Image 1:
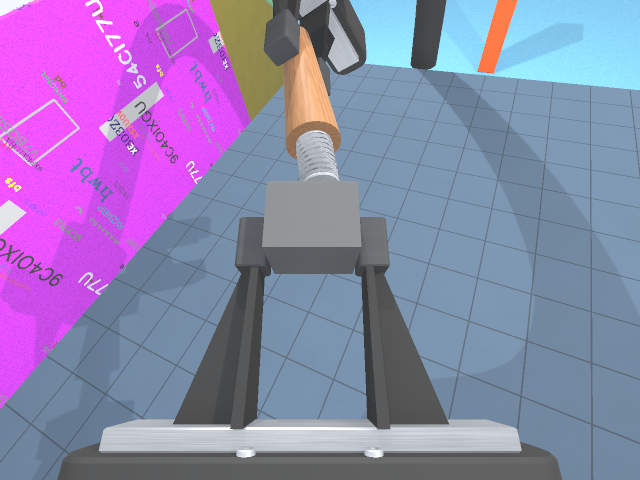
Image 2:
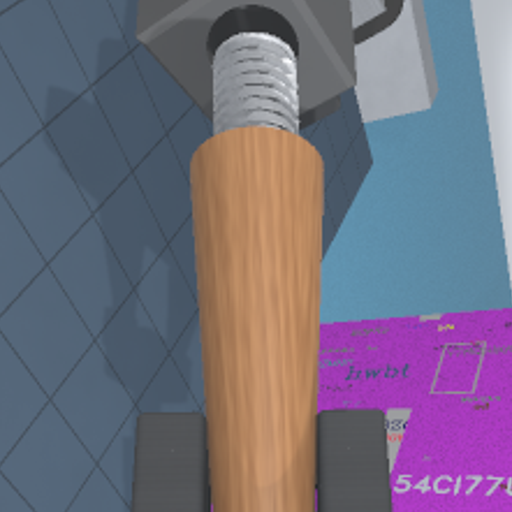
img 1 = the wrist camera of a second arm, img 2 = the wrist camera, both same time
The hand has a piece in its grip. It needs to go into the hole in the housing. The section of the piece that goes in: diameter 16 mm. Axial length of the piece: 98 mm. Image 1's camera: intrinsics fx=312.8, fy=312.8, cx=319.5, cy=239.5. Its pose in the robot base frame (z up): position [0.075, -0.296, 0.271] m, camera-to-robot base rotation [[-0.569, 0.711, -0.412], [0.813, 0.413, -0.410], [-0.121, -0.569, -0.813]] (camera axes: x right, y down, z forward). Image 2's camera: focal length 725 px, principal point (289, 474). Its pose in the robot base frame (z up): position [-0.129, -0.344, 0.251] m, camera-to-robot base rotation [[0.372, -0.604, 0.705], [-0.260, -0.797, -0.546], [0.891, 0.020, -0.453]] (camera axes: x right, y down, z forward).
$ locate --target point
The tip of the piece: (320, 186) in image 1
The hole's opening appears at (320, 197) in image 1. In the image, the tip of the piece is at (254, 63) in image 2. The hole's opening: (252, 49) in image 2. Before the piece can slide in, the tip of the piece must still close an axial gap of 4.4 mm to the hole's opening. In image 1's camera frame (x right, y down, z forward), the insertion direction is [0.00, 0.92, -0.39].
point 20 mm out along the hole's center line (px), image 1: (320, 155)
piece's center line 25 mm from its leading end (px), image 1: (313, 140)
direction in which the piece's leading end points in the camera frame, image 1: [0.13, 0.88, -0.46]
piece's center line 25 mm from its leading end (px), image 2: (257, 182)
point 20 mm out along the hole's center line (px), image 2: (253, 128)
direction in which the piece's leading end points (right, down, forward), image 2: [-0.03, -0.97, 0.23]
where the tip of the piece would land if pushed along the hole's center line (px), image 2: (254, 46)
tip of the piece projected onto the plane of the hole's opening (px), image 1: (320, 196)

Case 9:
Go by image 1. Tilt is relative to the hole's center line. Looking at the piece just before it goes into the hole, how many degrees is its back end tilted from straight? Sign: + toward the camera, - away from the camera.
-4°

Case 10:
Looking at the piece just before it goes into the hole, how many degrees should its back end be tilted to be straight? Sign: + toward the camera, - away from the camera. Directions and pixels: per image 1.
+4°

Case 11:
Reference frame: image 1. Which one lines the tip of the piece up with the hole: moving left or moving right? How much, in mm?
0.3 mm left

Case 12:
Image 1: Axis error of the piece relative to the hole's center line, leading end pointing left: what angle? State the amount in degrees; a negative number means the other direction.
-8

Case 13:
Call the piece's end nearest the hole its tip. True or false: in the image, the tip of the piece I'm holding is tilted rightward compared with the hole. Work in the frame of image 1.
True
